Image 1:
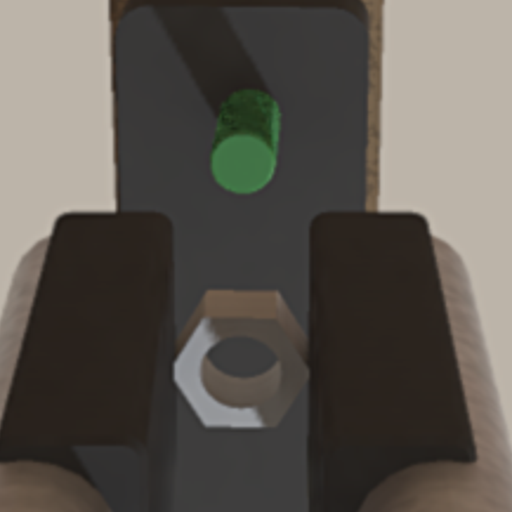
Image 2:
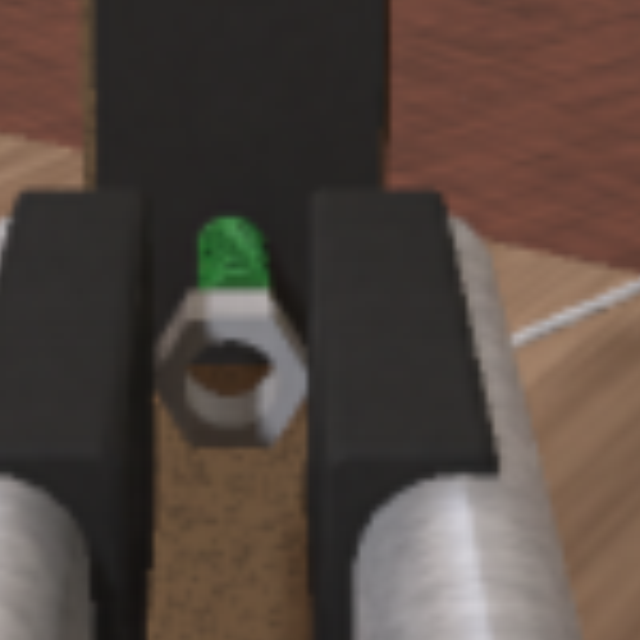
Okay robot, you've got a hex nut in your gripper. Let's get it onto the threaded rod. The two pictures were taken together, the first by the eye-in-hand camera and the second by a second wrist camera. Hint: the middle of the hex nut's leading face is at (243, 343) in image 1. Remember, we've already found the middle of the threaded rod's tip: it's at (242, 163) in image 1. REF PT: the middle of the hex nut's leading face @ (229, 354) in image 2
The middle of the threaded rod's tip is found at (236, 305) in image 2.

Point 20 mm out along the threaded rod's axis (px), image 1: (228, 250)
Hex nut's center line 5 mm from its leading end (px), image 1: (240, 372)
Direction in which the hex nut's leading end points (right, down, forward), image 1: [0.03, -0.42, 0.91]
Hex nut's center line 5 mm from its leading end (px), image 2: (231, 383)
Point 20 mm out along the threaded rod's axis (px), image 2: (247, 413)
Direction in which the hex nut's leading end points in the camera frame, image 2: [-0.03, -0.35, 0.94]
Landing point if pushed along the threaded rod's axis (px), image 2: (219, 231)
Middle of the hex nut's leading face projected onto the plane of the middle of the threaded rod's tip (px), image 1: (257, 229)
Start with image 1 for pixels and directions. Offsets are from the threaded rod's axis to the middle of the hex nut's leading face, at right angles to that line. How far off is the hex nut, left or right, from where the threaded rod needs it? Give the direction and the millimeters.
2.2 mm right
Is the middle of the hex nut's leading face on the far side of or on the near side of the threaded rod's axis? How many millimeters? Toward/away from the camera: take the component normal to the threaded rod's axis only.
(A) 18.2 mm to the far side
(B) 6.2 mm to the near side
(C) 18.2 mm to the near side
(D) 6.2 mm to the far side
D
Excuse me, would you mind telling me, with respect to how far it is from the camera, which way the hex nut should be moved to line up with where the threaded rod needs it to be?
Nearer the camera
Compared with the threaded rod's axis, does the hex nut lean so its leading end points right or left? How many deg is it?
1.1° left
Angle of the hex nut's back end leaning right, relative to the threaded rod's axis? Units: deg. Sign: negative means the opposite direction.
1.1
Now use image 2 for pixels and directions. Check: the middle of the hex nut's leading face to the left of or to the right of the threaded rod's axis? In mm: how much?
0.9 mm left
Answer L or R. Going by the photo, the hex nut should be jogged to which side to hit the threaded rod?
R
